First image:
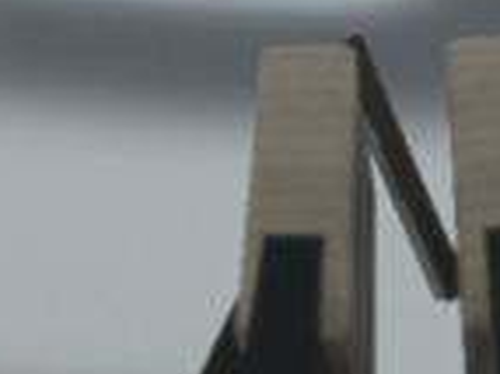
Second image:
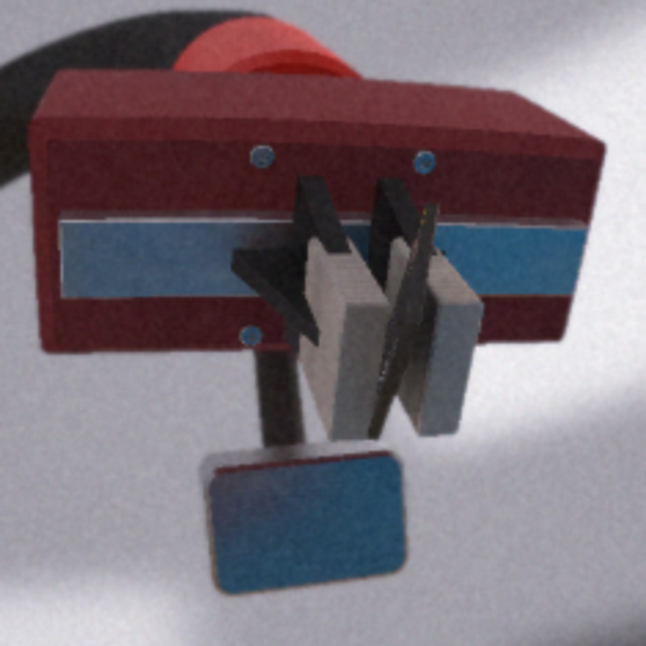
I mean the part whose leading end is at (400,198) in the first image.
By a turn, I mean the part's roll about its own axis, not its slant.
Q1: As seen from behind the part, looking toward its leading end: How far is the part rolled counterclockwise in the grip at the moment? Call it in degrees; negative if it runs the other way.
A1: 20
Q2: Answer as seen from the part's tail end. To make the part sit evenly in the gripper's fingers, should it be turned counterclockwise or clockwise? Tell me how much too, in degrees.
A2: 20 deg clockwise
